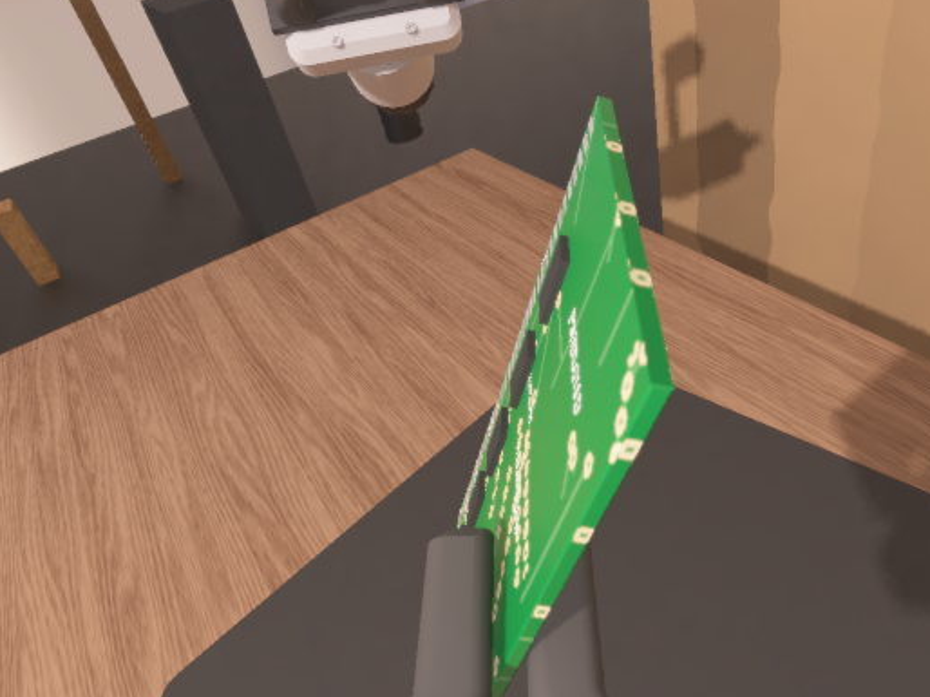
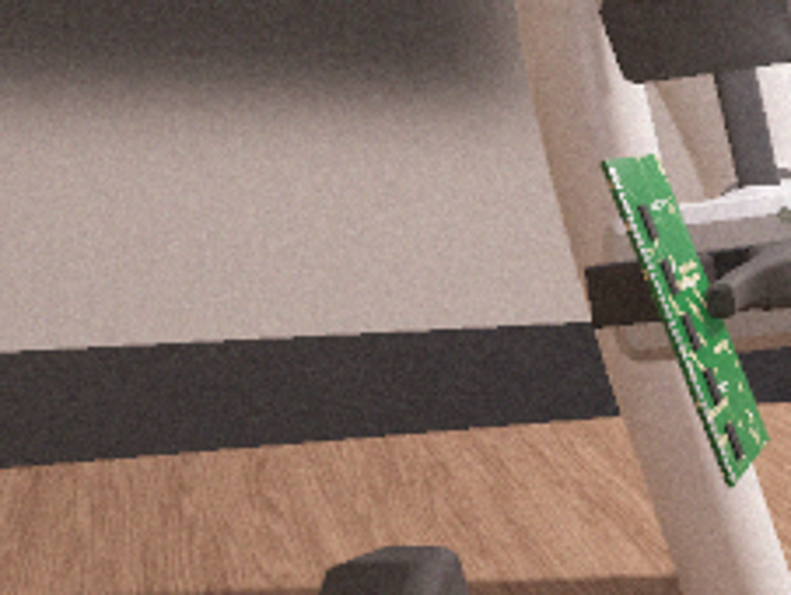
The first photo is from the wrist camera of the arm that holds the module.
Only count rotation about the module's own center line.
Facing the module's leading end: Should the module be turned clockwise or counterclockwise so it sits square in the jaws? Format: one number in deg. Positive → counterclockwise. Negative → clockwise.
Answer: -14

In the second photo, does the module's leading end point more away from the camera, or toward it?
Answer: toward
